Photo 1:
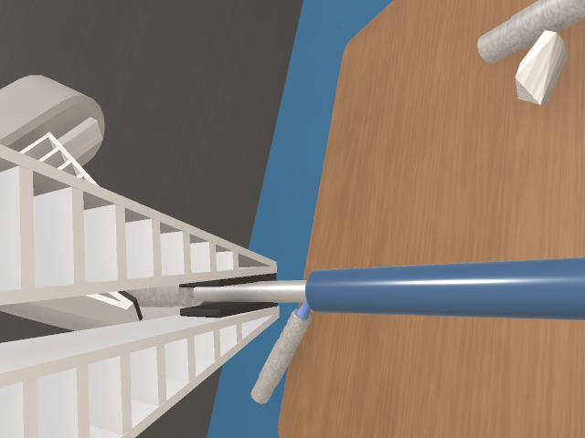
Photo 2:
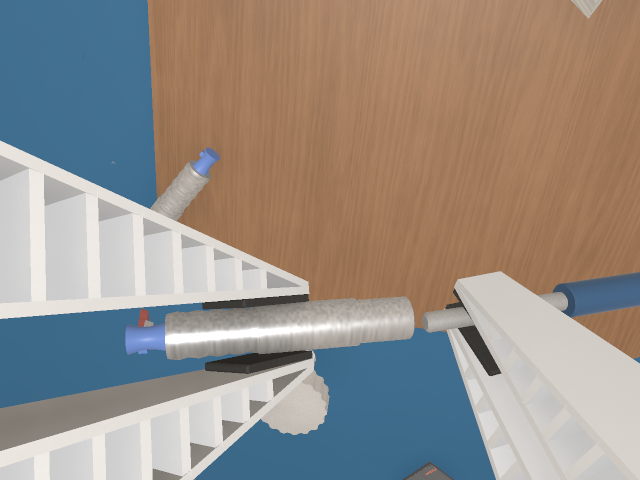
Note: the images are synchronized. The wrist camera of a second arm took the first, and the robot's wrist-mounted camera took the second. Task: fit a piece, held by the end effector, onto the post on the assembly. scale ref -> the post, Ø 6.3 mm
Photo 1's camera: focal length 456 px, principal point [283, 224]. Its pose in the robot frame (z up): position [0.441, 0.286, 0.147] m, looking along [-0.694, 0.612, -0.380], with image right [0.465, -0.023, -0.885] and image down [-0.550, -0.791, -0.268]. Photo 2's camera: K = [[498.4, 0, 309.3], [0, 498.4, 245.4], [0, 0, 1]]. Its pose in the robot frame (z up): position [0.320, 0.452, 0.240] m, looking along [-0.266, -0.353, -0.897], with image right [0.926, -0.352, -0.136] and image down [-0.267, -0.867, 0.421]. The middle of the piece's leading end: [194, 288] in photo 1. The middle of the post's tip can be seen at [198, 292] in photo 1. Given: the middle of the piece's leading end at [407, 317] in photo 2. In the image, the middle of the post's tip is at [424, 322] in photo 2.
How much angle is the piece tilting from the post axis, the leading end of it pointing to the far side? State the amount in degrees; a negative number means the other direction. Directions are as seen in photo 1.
-5

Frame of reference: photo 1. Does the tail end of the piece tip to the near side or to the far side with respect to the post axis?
far side

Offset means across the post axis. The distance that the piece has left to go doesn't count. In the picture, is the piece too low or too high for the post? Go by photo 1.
It's too high in the picture.

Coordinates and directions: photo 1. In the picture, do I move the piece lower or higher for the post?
Move it lower in the picture.

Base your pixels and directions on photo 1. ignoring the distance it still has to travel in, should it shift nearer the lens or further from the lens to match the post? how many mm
nearer the lens, 2.1 mm

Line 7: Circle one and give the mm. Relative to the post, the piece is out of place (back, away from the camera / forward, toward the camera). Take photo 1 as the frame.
Back, away from the camera, 2.1 mm

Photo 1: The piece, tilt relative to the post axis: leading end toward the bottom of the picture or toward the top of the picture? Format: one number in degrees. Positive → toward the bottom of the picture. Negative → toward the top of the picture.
0
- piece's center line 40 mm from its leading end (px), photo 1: [141, 289]
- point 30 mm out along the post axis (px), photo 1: [150, 292]
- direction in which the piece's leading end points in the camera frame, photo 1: [0.69, -0.11, -0.71]
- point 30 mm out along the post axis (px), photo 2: [332, 337]
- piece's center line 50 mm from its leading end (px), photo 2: [244, 330]
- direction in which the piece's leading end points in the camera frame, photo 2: [0.98, -0.05, 0.17]
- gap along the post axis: 5.4 mm
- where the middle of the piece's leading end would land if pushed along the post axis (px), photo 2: [422, 315]
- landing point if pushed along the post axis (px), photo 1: [203, 288]

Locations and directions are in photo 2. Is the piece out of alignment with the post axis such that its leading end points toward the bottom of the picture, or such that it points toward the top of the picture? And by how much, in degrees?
down, 4 deg

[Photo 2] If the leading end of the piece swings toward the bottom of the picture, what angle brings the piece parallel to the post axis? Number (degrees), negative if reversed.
-4

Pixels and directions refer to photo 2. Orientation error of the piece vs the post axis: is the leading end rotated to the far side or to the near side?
near side

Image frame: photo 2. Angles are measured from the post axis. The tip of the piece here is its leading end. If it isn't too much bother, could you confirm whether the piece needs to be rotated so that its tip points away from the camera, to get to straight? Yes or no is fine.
Yes
